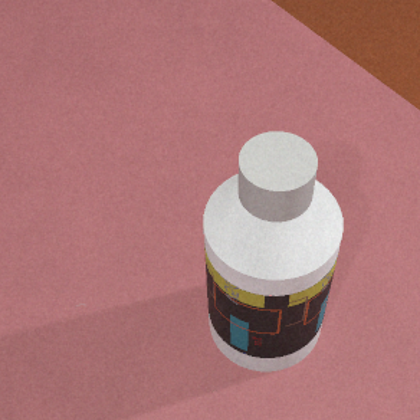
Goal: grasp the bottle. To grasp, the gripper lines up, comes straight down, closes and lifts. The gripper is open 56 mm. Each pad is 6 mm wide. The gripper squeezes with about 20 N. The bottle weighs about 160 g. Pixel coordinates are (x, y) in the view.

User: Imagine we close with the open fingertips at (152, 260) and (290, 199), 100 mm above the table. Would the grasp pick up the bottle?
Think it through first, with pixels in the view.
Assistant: Way in: a finger hits the bottle at (295, 169).
Answer: No.
